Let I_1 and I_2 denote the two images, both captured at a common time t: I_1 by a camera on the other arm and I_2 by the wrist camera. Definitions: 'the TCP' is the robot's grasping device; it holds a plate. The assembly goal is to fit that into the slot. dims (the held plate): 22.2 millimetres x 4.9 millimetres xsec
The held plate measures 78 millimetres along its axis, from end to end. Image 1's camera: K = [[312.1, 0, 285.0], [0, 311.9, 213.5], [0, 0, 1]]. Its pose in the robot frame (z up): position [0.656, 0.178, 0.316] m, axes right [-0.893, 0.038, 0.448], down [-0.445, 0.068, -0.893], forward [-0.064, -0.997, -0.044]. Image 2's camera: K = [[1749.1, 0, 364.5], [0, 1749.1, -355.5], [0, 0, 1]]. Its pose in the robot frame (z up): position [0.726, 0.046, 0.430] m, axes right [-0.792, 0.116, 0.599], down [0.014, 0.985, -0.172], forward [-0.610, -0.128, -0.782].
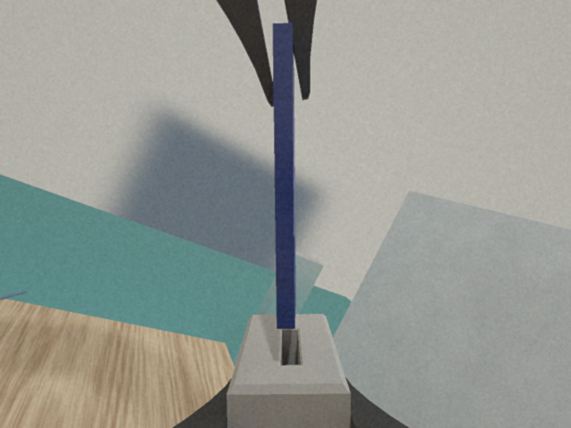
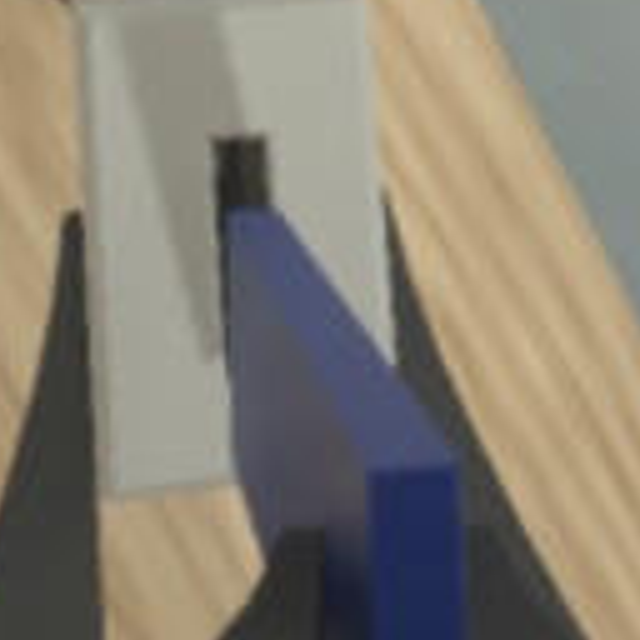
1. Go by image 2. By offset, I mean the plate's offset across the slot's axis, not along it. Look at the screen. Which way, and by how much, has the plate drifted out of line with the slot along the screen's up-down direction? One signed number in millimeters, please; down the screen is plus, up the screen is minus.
+4.7 mm
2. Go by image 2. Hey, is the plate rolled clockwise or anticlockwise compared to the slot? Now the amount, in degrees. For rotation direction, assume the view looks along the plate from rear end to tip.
3° clockwise
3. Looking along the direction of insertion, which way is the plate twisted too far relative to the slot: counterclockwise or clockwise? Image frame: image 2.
clockwise
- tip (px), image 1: (287, 313)
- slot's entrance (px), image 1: (290, 344)
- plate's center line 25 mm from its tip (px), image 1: (286, 229)
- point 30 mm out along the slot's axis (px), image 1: (289, 250)
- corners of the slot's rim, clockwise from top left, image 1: (281, 328), (297, 328), (300, 364), (280, 364)
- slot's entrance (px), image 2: (246, 256)
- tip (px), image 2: (254, 333)
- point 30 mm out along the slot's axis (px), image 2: (283, 325)
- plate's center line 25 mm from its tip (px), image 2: (288, 407)
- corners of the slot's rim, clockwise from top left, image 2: (210, 141), (266, 135), (282, 372), (225, 379)
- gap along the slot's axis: 11.9 mm
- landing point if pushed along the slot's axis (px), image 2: (242, 304)
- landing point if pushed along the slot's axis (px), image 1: (287, 351)
